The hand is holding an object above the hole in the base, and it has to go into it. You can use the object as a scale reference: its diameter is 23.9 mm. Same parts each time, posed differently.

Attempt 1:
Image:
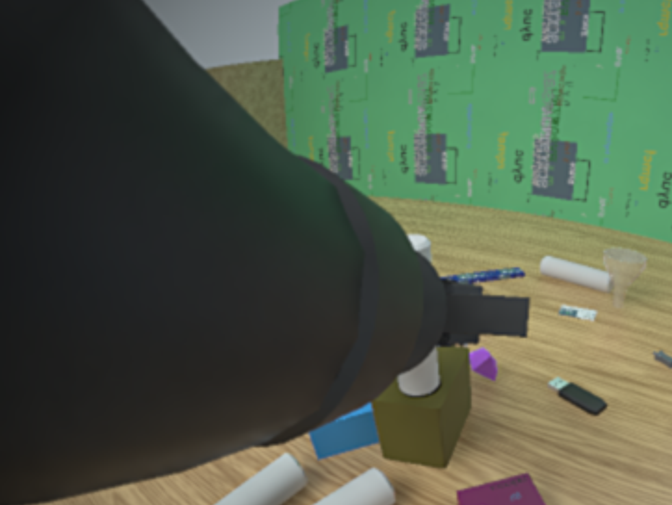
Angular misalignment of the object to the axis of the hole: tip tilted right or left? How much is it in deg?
0°
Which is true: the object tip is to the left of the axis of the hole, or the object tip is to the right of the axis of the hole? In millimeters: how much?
1.0 mm left
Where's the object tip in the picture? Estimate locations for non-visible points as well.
(419, 385)
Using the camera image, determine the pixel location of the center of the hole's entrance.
(420, 384)
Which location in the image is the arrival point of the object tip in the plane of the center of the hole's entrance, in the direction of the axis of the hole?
(419, 388)

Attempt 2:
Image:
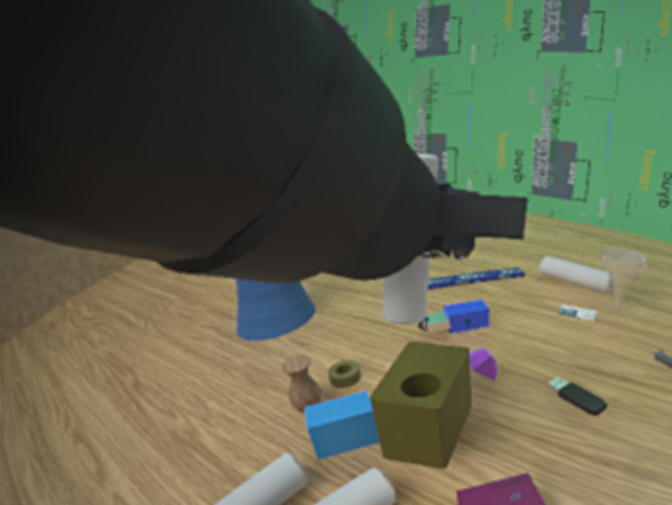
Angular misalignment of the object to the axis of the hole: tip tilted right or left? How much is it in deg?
7° left
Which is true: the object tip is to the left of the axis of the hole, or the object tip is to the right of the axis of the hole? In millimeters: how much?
5.1 mm left
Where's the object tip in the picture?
(404, 318)
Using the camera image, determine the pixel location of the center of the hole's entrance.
(420, 384)
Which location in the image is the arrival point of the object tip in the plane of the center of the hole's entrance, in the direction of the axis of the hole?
(412, 384)

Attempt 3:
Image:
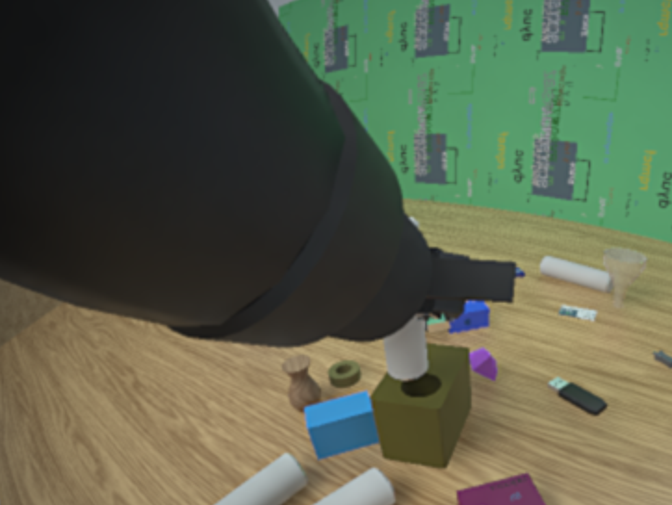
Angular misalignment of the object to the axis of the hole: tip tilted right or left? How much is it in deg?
0°
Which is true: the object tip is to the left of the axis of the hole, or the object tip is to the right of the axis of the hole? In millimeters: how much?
6.6 mm left
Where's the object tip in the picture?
(408, 370)
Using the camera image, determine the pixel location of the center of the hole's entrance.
(420, 384)
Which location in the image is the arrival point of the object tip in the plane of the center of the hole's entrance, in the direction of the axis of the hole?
(410, 386)

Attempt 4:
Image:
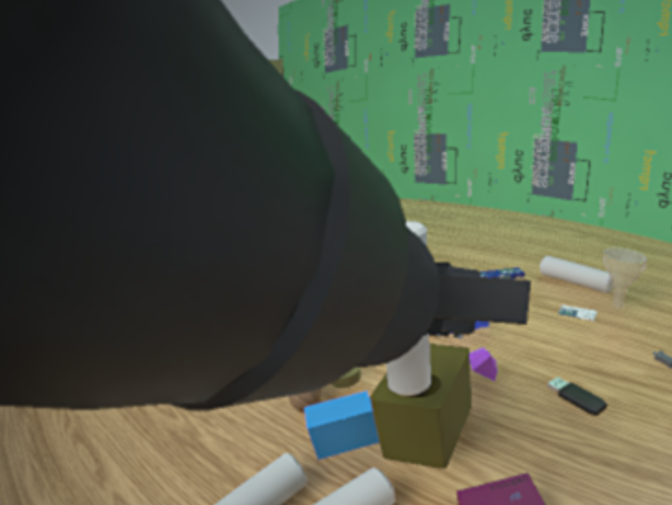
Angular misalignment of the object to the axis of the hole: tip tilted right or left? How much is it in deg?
2° left
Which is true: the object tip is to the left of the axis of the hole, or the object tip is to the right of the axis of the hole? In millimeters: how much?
6.4 mm left
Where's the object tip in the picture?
(409, 384)
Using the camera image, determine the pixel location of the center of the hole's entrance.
(420, 384)
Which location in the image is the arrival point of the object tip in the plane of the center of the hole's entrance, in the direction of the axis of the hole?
(412, 403)

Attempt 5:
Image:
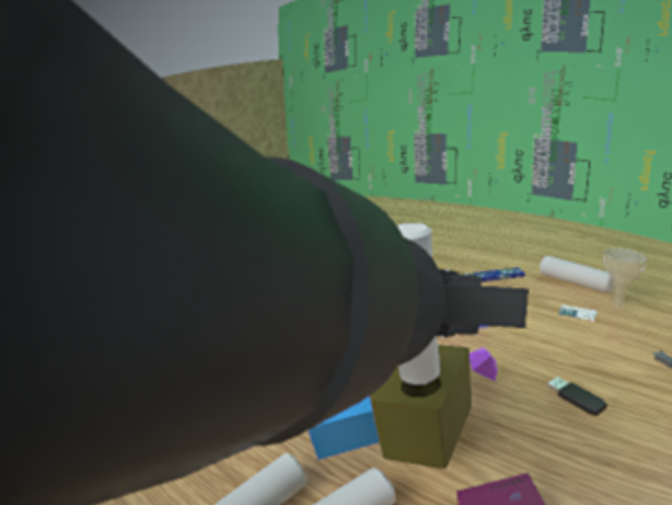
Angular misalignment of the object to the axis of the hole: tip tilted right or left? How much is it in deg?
0°
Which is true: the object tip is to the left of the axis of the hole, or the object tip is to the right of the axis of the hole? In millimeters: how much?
0.2 mm right
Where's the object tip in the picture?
(420, 374)
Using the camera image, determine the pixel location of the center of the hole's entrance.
(420, 384)
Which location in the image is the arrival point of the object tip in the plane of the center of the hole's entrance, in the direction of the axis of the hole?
(421, 384)
